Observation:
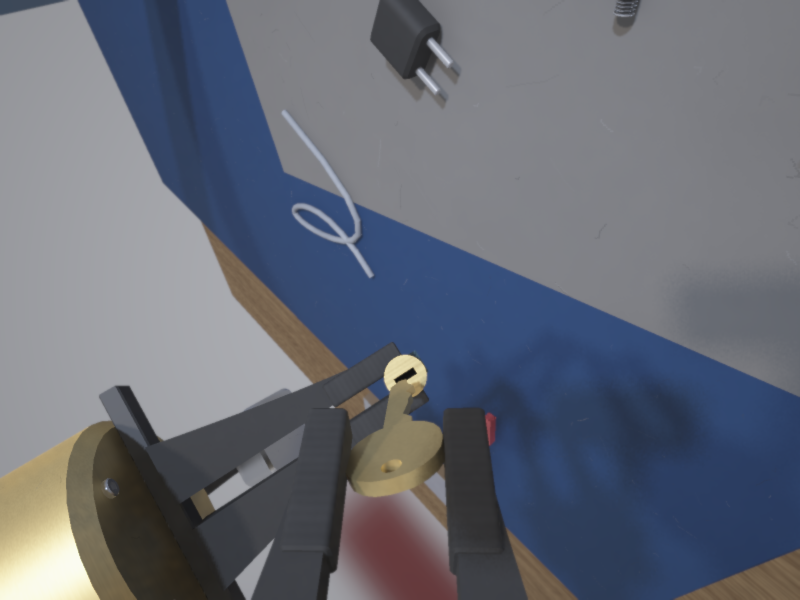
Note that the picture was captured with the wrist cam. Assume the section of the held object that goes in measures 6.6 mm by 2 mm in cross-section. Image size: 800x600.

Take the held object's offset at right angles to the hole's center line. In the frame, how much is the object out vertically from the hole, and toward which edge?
1.2 mm, toward the bottom edge
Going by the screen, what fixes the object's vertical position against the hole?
Bring it higher
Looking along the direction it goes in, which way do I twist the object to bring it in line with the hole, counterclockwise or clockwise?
Twist it 15° counterclockwise.
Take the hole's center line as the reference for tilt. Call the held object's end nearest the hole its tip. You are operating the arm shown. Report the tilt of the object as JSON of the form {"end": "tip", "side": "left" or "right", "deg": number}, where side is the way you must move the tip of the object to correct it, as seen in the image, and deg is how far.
{"end": "tip", "side": "left", "deg": 2}
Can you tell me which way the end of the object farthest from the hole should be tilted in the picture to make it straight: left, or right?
Right
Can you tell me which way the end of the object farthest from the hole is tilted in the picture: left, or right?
Left
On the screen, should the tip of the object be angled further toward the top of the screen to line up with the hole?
No
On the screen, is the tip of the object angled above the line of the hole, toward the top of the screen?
Yes
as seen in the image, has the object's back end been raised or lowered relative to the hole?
it's been lowered.
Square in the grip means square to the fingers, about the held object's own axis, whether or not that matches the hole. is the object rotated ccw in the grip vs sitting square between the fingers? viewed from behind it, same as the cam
yes
